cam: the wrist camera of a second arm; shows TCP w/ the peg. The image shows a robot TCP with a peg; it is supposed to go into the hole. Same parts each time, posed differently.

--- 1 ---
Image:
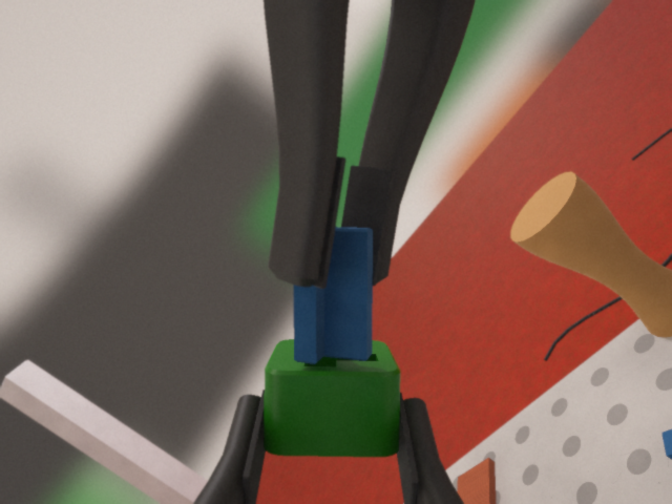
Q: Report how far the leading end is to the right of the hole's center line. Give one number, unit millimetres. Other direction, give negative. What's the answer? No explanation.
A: -0.9
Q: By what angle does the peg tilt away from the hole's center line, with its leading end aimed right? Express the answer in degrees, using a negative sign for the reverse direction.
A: 1
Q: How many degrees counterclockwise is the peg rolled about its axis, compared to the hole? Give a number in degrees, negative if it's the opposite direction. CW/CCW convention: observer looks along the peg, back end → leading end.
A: -19
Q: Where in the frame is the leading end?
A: [337, 355]
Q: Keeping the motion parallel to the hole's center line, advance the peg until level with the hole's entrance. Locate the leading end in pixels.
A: [337, 363]

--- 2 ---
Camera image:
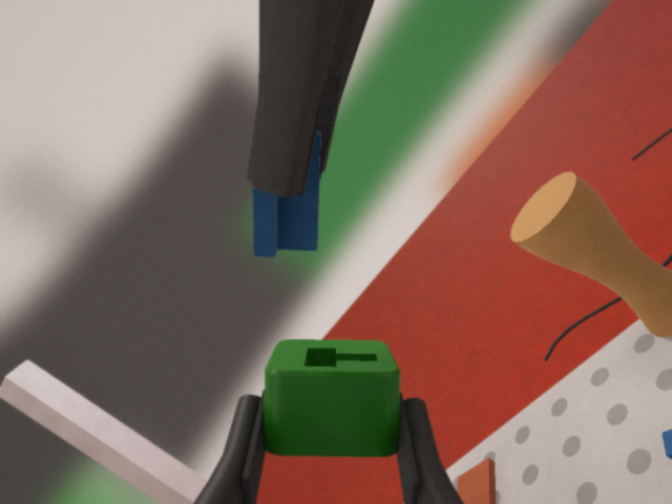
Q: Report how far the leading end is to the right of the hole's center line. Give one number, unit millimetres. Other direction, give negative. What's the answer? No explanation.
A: -13.1
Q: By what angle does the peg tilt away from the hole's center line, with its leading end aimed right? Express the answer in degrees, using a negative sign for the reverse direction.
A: -1
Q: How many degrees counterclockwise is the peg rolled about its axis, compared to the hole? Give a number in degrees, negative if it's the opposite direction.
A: 1
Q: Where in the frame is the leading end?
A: [287, 247]
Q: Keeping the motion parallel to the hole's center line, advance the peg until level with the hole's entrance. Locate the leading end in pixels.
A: [286, 348]

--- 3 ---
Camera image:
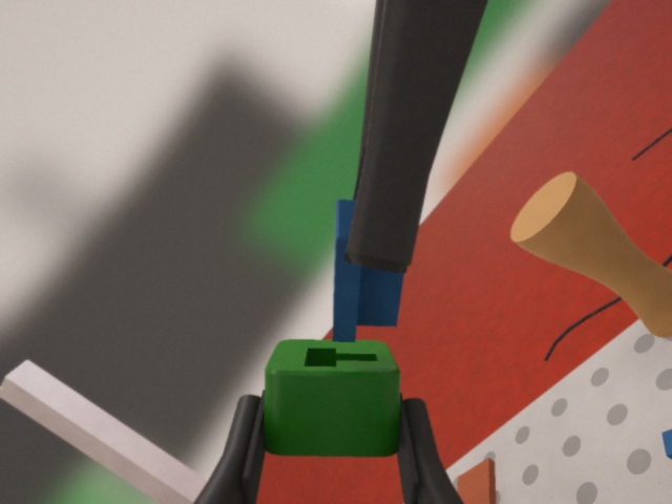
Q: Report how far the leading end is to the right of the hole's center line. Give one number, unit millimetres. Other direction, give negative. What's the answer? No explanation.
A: 5.0
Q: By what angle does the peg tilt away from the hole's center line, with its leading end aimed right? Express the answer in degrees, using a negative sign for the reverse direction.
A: -2
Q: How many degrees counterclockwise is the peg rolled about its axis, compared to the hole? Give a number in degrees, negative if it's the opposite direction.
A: 0
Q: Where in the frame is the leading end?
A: [364, 320]
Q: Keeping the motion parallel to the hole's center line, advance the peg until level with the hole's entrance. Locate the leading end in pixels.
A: [363, 357]

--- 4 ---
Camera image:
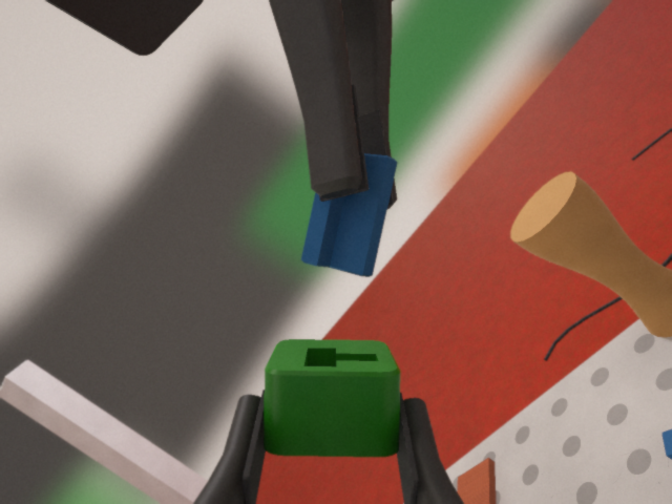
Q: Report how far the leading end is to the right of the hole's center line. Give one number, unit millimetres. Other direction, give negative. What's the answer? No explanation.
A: -0.2
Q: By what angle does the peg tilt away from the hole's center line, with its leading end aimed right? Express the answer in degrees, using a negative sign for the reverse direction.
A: -11
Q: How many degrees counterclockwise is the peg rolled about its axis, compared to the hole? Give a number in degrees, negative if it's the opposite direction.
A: -36
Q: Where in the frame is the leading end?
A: [342, 270]
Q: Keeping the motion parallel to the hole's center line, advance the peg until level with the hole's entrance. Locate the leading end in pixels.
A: [340, 352]
